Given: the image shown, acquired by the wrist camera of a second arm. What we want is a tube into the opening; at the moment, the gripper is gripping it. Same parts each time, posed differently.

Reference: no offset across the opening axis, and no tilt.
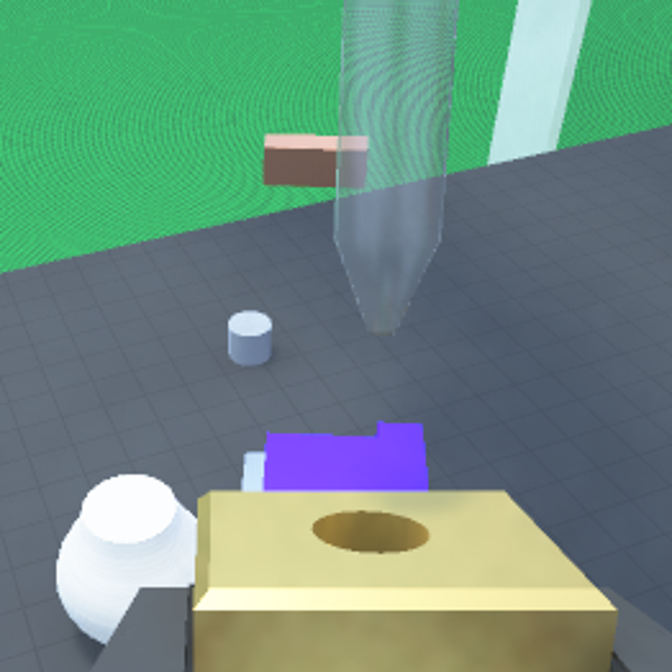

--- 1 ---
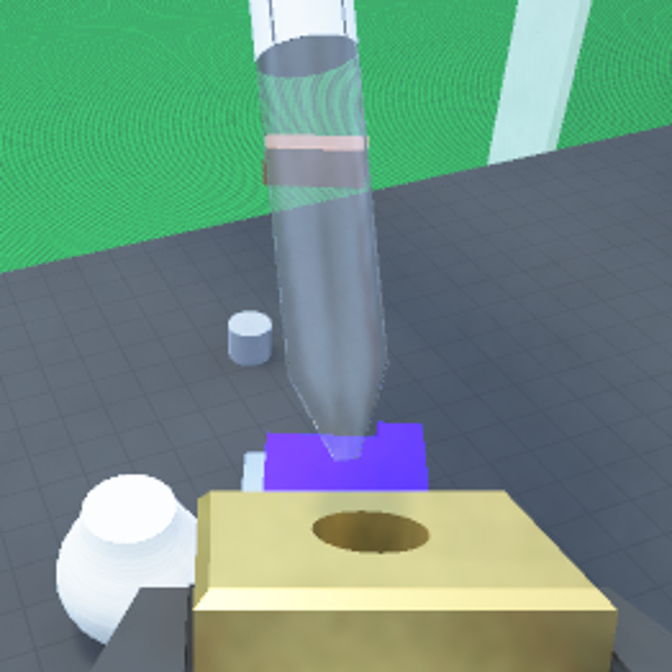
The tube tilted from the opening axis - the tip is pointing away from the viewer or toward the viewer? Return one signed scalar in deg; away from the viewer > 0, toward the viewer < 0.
-14
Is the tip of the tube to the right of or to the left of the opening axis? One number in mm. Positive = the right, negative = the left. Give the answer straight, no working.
-3.7
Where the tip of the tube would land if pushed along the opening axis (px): [342, 537]

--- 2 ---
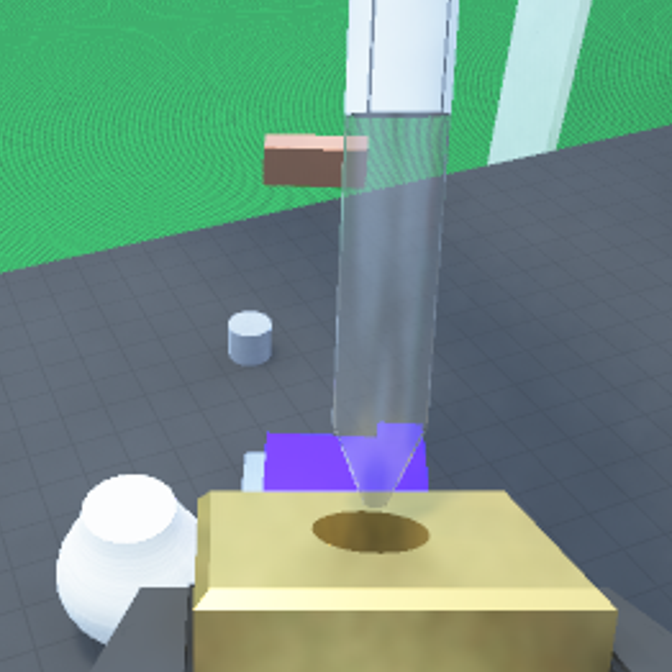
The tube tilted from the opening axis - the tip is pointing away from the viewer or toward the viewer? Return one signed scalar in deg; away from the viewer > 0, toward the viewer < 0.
0
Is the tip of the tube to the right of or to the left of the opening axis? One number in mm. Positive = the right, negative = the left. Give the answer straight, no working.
0.4
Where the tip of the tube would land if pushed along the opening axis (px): [374, 514]

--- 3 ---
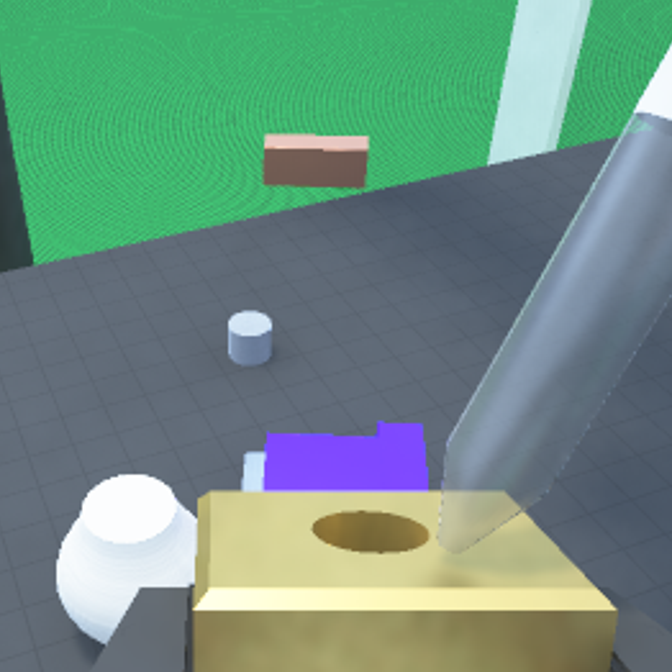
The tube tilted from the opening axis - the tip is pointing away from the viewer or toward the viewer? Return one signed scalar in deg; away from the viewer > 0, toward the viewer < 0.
1
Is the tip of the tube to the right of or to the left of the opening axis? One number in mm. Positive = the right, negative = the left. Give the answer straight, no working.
10.4
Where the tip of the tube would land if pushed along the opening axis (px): [447, 562]

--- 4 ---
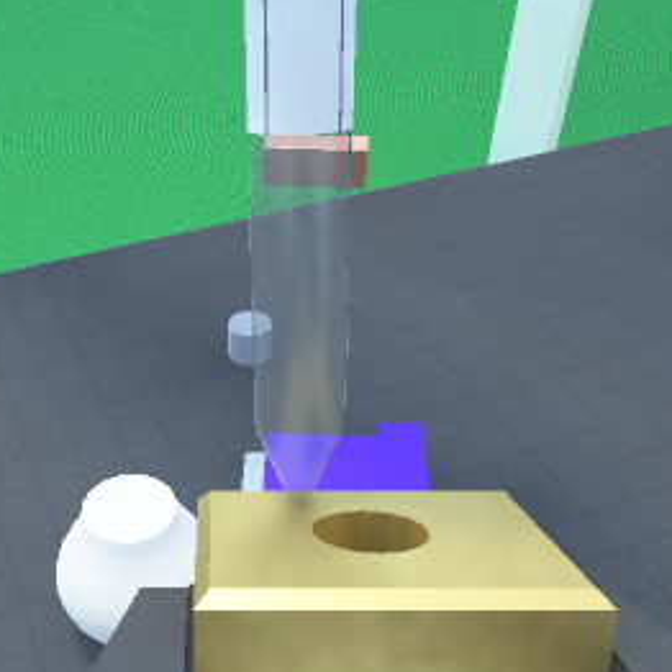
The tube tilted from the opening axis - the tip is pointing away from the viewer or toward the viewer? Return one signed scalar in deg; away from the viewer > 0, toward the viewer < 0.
9
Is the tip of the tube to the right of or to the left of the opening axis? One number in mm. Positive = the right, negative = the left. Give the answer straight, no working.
-10.5
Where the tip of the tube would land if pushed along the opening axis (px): [299, 499]

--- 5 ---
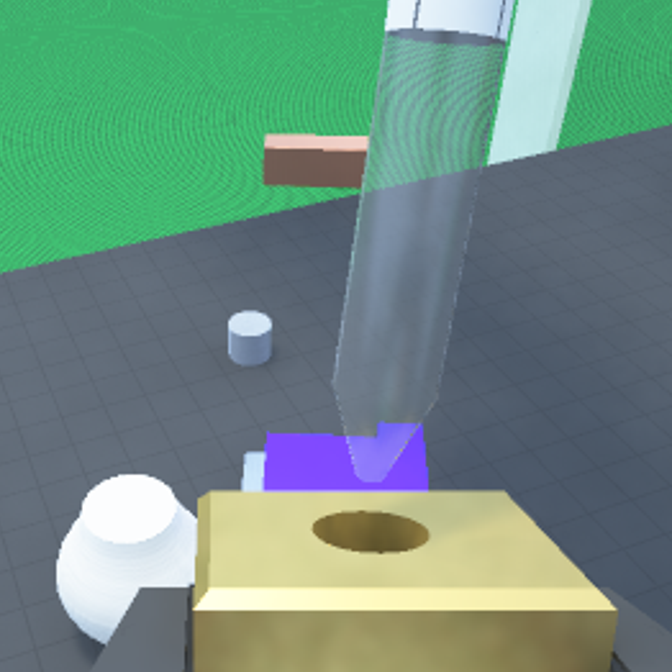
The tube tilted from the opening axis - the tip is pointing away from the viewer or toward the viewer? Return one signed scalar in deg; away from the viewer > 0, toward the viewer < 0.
2
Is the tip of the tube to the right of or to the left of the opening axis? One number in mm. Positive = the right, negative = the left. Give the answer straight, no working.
-0.5
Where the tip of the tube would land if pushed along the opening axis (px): [365, 541]

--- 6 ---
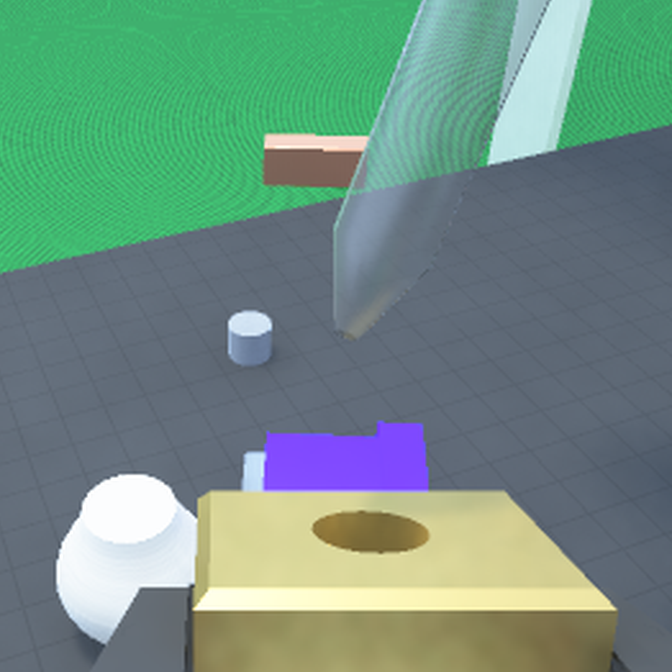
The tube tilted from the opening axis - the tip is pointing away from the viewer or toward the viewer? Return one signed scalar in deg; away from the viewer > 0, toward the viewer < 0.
5
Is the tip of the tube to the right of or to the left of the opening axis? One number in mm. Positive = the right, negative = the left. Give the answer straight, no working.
-4.6
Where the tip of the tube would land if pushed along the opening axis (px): [337, 527]

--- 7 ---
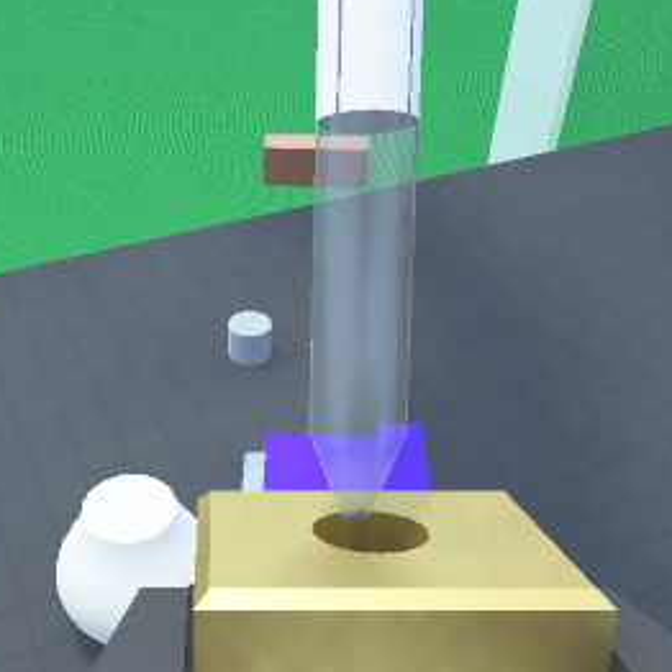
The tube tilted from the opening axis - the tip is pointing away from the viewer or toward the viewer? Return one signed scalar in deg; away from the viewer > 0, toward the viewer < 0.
-10
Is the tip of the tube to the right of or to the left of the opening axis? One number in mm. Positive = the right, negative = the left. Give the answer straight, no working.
-2.3
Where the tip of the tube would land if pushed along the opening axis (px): [354, 529]
